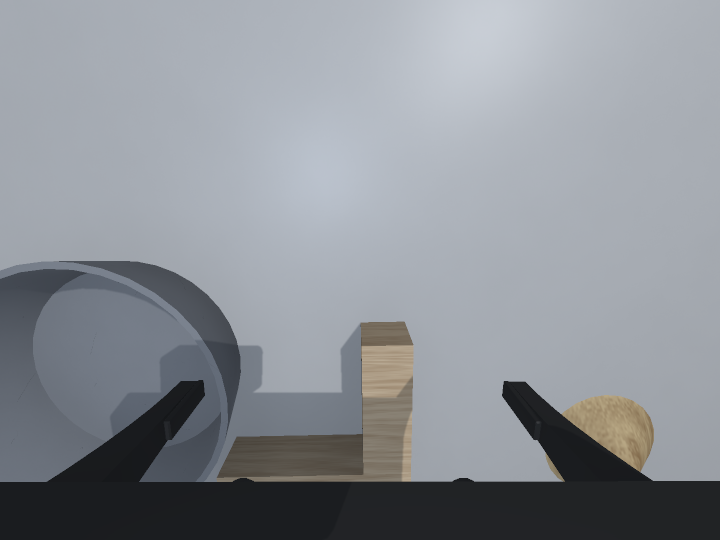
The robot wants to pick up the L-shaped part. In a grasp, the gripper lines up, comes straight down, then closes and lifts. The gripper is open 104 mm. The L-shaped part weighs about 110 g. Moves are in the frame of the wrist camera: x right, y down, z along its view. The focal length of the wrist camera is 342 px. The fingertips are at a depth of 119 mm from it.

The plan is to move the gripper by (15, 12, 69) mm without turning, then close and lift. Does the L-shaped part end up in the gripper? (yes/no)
yes

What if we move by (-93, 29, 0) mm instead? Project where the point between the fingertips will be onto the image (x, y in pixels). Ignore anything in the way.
(87, 470)

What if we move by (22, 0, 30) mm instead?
(405, 364)

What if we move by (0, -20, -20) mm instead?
(353, 342)

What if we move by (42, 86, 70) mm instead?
(432, 500)
